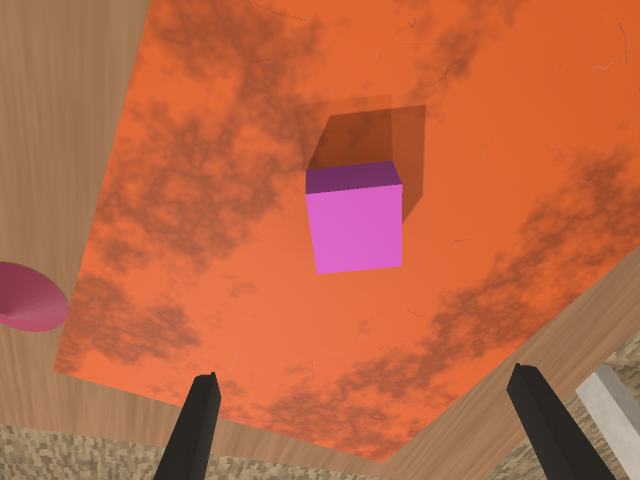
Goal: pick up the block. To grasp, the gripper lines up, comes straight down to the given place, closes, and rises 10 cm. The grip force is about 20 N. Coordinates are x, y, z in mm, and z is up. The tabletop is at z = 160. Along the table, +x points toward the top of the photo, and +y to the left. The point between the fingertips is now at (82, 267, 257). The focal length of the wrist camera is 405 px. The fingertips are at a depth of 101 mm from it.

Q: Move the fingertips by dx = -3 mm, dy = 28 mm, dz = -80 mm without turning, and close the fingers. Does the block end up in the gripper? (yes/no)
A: no

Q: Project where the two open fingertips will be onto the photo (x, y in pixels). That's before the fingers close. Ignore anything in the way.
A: (188, 226) and (362, 221)

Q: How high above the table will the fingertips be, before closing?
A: 16 mm

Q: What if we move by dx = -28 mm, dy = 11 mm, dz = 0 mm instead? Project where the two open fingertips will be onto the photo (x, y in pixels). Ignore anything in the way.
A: (194, 446) and (447, 439)

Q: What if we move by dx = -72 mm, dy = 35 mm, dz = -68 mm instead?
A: (193, 359) and (343, 355)

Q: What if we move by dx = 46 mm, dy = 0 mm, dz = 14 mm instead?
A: (160, 274) and (624, 261)

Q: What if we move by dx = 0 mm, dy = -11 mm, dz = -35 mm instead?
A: (272, 290) and (498, 284)

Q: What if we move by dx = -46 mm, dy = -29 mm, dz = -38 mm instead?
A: (327, 374) and (513, 368)

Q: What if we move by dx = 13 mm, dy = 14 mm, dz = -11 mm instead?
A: (166, 316) and (452, 308)

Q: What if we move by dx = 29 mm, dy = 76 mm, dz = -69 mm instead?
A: (28, 167) and (236, 161)

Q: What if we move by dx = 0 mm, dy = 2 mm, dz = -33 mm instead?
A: (231, 296) and (462, 289)
